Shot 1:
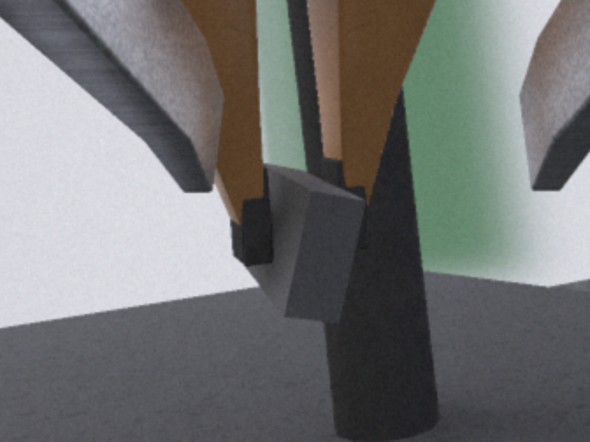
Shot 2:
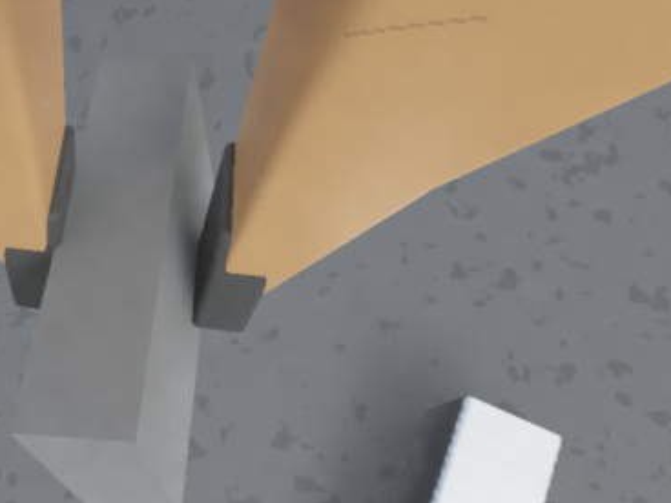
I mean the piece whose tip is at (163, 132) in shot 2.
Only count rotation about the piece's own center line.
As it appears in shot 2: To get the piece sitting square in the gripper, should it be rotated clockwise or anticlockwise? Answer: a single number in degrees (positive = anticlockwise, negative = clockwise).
-16.0
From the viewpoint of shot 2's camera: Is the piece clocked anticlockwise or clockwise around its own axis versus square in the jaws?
anticlockwise
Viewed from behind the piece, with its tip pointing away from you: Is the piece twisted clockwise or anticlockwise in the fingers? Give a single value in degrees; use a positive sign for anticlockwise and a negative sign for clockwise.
16.0
